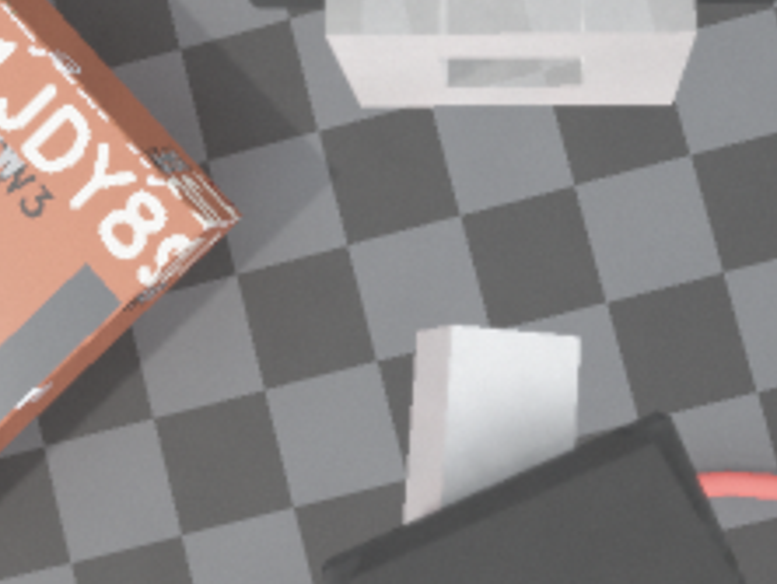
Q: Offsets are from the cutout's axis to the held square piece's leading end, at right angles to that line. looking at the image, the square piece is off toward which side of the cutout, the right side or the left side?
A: the left side
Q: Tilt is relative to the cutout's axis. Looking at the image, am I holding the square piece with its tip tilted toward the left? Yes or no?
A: No
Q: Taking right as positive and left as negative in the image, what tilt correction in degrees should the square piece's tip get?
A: -4°
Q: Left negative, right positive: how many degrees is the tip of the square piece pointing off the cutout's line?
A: 4°
